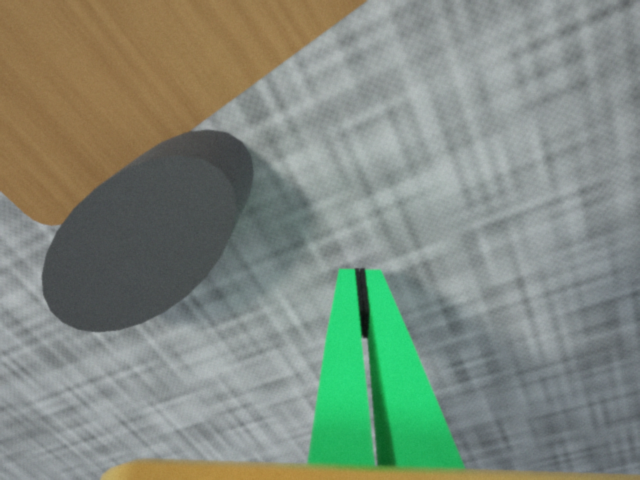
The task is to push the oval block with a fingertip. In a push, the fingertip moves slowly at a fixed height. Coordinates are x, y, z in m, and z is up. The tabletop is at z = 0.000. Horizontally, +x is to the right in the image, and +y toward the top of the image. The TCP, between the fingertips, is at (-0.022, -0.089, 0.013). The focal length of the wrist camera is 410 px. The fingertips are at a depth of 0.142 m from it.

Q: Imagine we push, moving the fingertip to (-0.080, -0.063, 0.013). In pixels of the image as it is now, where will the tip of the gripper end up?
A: (181, 209)

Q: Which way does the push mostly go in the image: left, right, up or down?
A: left

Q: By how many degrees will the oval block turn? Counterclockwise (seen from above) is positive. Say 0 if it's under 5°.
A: 27
